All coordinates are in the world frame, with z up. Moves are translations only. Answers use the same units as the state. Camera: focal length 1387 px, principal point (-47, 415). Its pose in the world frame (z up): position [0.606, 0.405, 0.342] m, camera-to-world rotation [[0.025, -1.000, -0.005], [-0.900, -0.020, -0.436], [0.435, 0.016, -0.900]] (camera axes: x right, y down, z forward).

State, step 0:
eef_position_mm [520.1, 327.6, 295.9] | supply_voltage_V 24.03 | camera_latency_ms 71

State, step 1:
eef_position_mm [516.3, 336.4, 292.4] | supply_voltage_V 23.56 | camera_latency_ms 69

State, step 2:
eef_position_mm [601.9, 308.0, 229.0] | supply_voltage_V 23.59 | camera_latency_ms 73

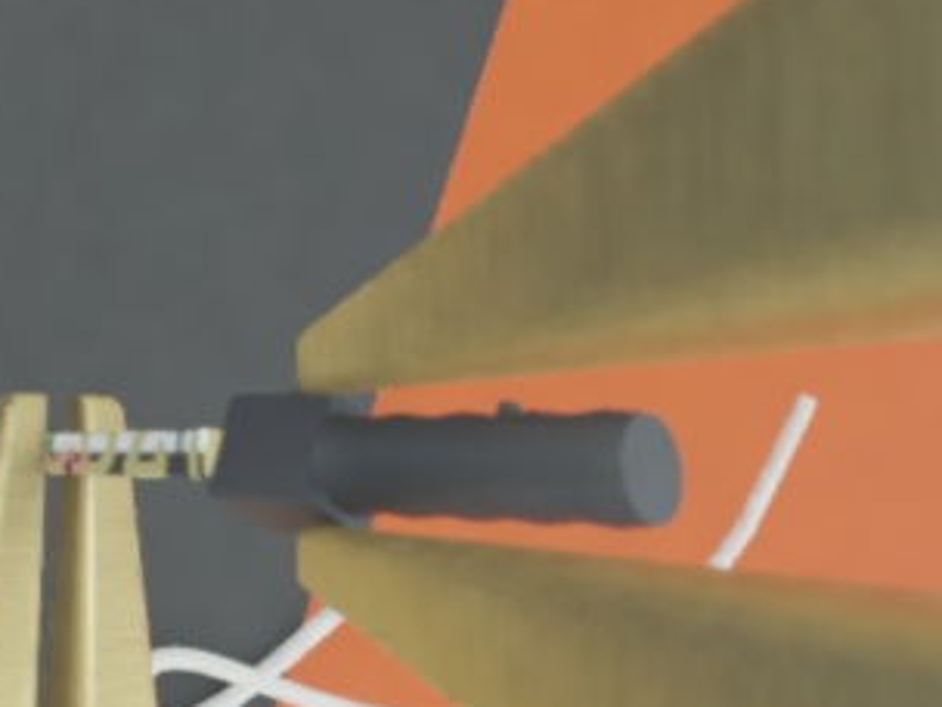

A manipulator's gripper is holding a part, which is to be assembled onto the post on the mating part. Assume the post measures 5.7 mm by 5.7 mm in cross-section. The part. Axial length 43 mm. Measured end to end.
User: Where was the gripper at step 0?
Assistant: [520.1, 327.6, 295.9]
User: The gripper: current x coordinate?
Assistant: 601.9 mm
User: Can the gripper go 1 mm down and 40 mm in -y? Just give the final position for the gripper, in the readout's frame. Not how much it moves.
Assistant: [601.9, 268.0, 228.0]
